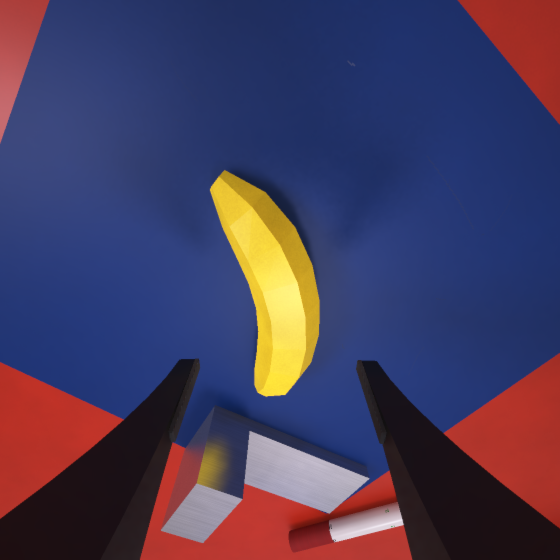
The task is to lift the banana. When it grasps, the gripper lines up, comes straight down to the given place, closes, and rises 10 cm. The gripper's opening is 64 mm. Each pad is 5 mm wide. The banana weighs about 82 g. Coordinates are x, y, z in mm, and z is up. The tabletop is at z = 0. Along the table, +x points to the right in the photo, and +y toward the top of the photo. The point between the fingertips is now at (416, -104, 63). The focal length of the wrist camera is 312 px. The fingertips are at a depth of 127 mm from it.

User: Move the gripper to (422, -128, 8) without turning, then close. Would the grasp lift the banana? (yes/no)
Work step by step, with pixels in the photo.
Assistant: Open fingertips: (234, 331) and (340, 332)
Their height above the table: 8 mm
Way in: clear.
The fingers overlap it by 22 mm from their tips.
Width at the pads: 34 mm
Once gripped, the pads press on it about 5° from head-on.
Weight: about 82 g
Center of mass: (277, 304), 23 mm horizontally from the middle of where it's gripped
The pads can hold that.
Answer: yes
